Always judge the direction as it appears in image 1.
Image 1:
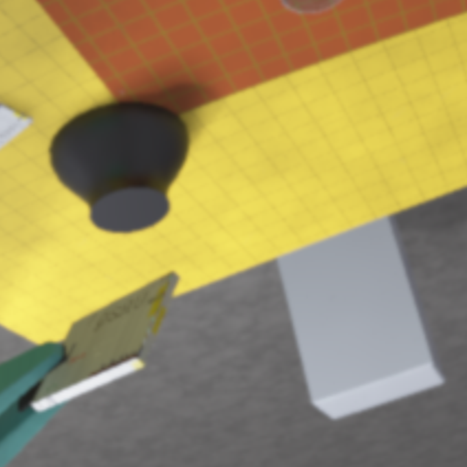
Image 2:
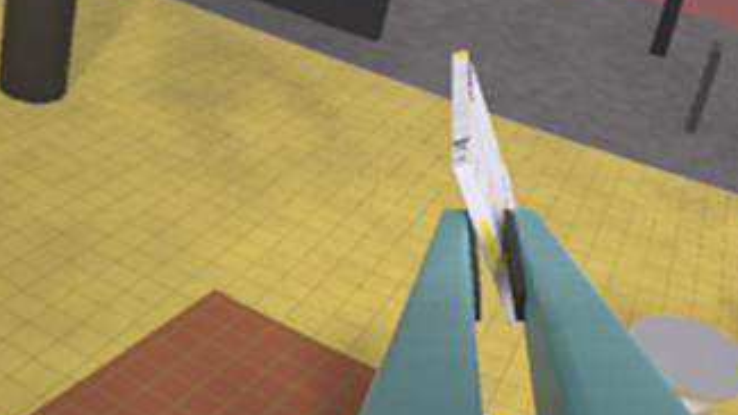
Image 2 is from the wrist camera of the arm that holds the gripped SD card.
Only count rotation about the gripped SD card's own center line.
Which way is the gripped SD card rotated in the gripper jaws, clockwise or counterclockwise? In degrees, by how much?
18 degrees clockwise

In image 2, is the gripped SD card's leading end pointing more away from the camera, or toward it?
Away
